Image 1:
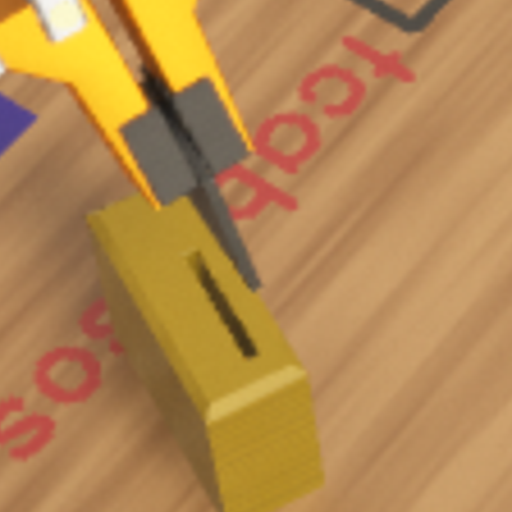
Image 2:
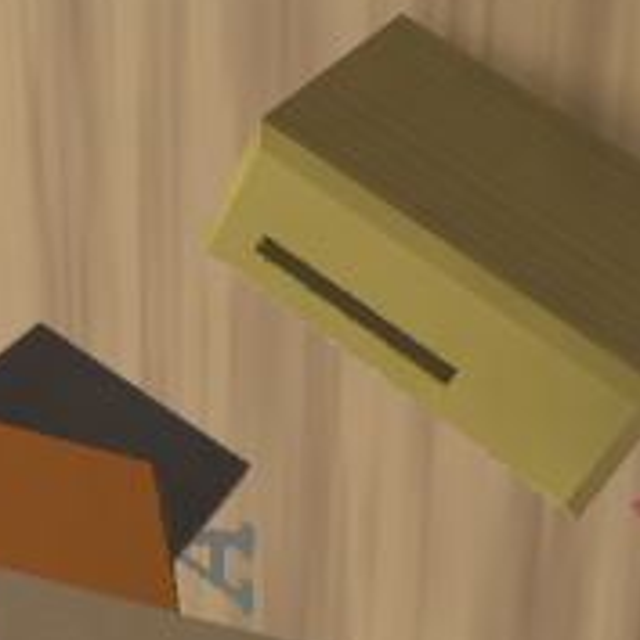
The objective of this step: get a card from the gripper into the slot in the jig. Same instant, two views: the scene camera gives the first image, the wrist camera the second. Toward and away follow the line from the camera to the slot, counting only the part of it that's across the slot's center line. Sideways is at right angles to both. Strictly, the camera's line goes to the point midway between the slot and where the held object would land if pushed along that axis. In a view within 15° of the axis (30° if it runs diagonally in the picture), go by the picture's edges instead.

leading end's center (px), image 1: (223, 240)
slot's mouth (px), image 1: (220, 303)
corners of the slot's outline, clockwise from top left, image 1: (183, 255), (196, 248), (259, 353), (246, 359)
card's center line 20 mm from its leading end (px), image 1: (193, 172)
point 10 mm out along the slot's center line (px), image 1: (214, 271)
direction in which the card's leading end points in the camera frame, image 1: [0.23, 0.61, 0.76]
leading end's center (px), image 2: (139, 398)
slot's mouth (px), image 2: (353, 309)
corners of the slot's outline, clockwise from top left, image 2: (264, 235), (457, 371), (446, 388), (255, 251)
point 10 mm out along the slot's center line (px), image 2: (312, 352)
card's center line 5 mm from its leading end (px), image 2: (116, 421)
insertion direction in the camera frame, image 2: [0.59, -0.32, 0.74]
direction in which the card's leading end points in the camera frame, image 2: [0.50, -0.25, 0.83]
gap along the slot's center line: 31 mm
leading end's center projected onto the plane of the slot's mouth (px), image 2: (288, 262)
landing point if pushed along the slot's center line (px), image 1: (242, 340)
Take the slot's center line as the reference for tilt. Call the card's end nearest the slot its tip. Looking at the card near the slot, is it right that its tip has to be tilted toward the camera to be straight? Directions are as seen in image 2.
Yes
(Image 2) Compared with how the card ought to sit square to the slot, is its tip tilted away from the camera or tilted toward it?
Away from the camera
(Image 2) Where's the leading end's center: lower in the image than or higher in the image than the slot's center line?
higher
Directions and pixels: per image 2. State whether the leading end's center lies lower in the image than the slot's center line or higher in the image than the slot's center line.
higher
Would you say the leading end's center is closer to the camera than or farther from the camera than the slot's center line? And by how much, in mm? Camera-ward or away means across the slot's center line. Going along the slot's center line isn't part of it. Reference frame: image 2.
2 mm farther
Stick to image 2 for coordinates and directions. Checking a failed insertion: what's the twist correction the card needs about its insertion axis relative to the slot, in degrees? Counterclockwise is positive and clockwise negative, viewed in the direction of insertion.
-2°
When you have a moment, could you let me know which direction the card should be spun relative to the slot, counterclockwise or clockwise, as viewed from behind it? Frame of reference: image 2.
Clockwise
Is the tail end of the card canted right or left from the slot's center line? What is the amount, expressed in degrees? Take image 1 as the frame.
8° left
